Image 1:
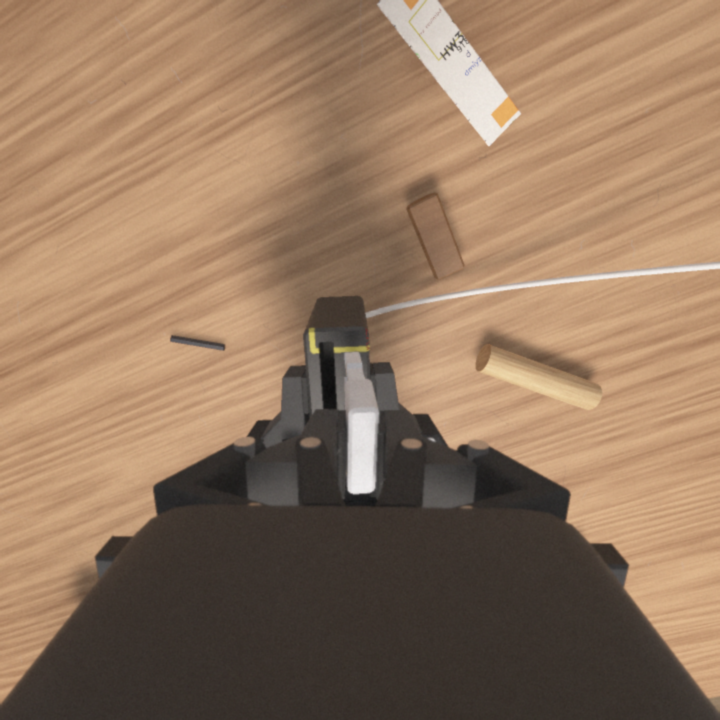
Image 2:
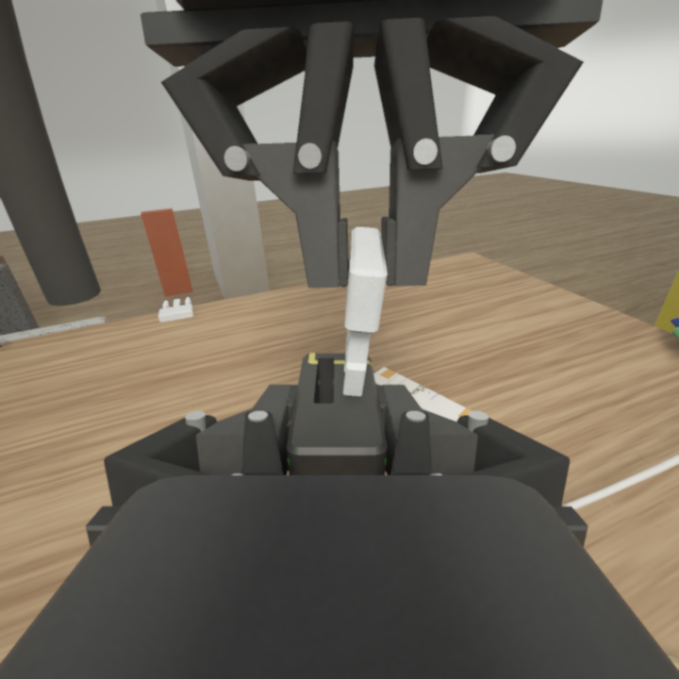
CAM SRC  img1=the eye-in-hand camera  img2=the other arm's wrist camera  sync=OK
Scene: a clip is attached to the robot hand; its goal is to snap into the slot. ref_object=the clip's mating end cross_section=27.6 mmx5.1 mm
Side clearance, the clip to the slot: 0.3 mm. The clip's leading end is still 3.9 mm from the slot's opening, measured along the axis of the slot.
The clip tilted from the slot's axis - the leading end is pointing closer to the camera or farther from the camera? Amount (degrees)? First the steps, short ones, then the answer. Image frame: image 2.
If it were straight, the clip would be seen about 62° from end-on
It's seen about 52° from end-on
Its tail end leans 62 - 52 = 10° closer to the camera, so its leading end points farther from the camera
So: farther, 10 degrees

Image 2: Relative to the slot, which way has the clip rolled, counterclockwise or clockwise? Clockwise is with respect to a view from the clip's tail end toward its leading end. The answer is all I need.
clockwise

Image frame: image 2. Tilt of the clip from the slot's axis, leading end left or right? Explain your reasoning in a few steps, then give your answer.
Leading end at [353, 367]
30 mm back along its center line: [364, 276]
If it were straight, that would be at [355, 270]
The difference has a component of 8.2 px right
At about 3.76 px/mm, that's 8.2 / 3.76 = 2.2 mm
Its tail end leans asin(2.2 / 30) = 4° that way, so its leading end points left
So: left
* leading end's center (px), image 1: [351, 382]
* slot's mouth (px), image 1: [328, 377]
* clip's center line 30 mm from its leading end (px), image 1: [359, 436]
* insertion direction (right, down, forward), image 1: [-0.02, -0.34, 0.94]
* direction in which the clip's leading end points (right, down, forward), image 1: [-0.10, -0.49, 0.87]
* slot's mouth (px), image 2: [324, 378]
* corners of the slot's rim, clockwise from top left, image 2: [317, 357], [334, 357], [333, 403], [313, 403]
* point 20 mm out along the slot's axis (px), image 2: [324, 317]
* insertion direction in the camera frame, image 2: [0.00, 0.91, 0.40]
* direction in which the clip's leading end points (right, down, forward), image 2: [-0.07, 0.83, 0.55]
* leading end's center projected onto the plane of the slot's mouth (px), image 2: [352, 379]
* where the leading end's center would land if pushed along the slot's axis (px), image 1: [351, 378]

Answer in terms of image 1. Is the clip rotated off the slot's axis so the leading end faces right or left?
left
